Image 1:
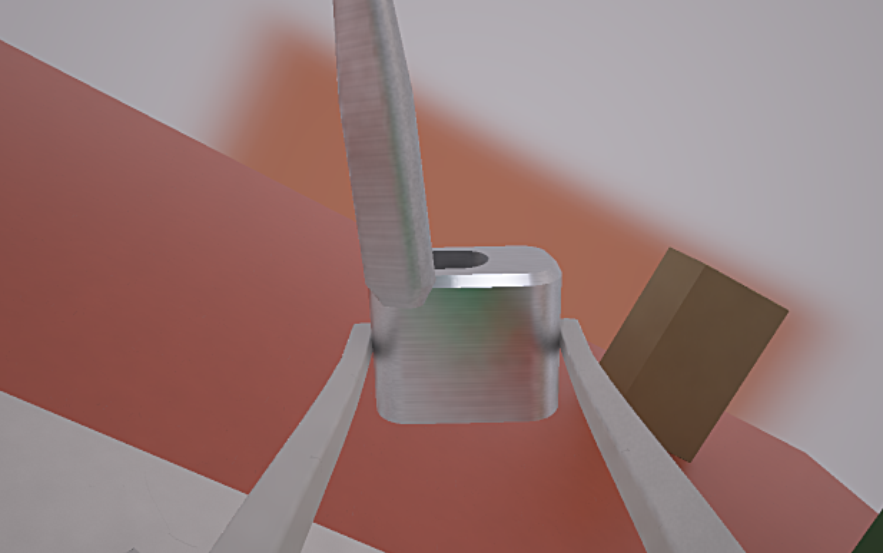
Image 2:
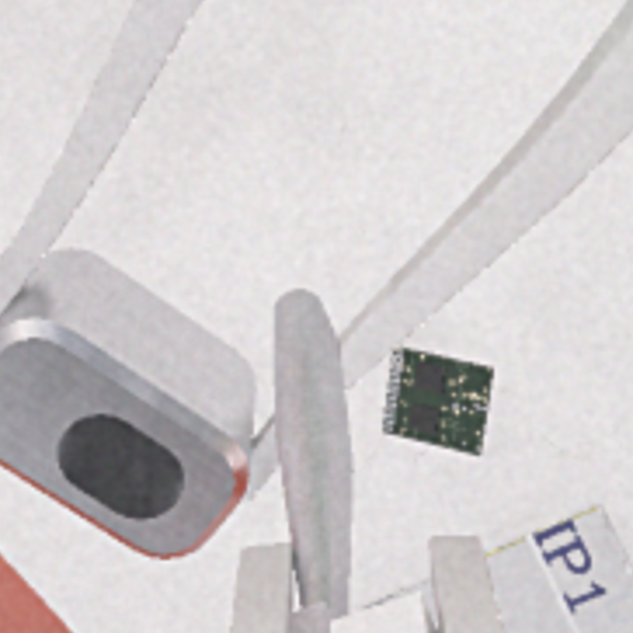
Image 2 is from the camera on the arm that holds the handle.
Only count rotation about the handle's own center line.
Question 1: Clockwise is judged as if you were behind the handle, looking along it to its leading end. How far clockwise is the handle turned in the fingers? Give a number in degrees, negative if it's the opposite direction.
-19
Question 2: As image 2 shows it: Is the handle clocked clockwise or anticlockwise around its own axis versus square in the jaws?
anticlockwise
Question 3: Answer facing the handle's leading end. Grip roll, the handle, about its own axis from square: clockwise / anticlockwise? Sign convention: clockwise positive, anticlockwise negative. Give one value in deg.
19
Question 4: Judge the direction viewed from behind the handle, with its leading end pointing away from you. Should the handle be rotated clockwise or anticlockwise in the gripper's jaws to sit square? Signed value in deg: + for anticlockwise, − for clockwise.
-19
